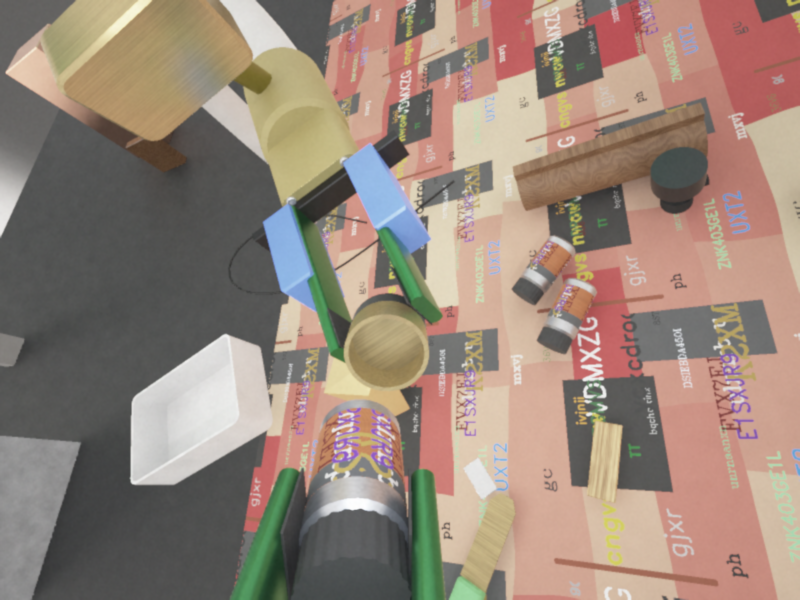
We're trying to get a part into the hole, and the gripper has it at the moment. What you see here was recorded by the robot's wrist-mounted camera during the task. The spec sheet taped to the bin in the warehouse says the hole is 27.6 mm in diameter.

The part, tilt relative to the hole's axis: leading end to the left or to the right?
left
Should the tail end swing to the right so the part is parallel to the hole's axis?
no
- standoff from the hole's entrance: 22.0 mm
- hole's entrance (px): [386, 354]
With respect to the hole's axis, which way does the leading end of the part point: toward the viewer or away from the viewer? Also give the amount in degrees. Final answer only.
1° away
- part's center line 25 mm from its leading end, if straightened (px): [351, 486]
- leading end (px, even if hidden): [360, 430]
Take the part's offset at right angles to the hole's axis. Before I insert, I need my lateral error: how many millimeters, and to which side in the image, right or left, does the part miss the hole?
5.5 mm, left
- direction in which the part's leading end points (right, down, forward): [-0.06, -0.33, 0.94]
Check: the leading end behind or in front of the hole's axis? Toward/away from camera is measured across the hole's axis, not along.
behind
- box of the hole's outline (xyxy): [348, 318, 424, 387]
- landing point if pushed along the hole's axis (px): [366, 394]
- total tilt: 4°
